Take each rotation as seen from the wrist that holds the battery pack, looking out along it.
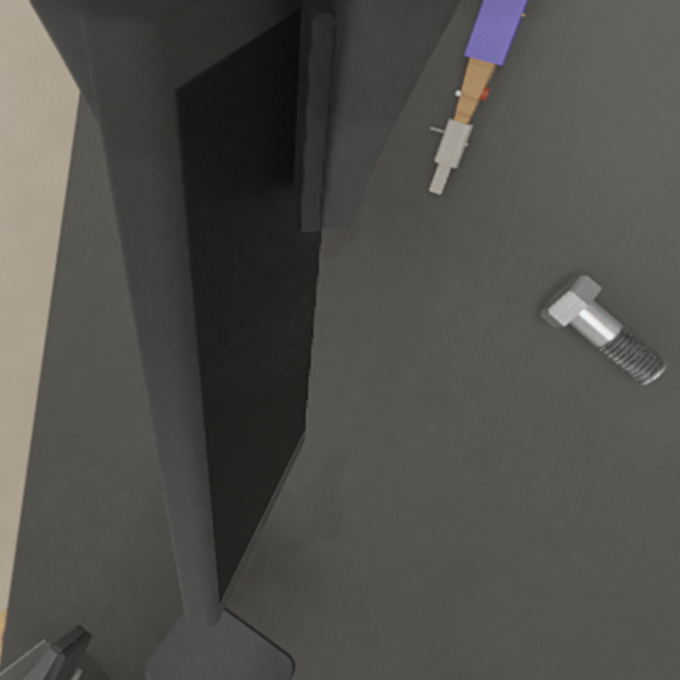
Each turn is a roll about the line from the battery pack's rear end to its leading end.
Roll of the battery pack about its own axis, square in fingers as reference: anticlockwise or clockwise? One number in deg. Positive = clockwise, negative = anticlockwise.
23
